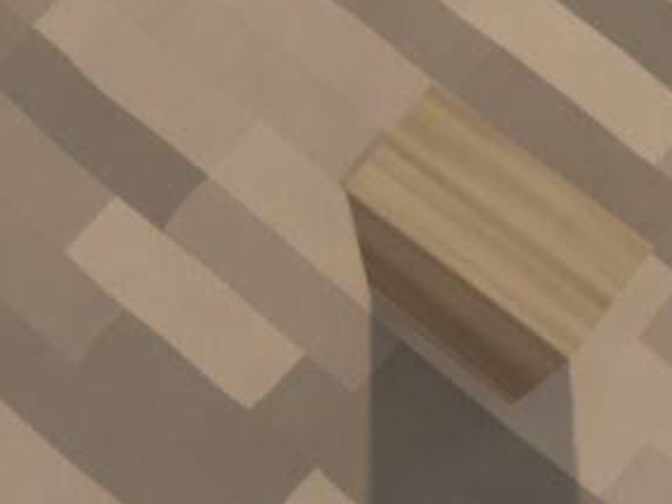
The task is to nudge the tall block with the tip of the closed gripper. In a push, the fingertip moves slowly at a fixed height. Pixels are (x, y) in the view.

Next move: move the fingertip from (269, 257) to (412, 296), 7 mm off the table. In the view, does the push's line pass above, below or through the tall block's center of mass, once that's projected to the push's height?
Through it

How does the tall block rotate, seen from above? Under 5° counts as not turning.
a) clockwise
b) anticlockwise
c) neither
c
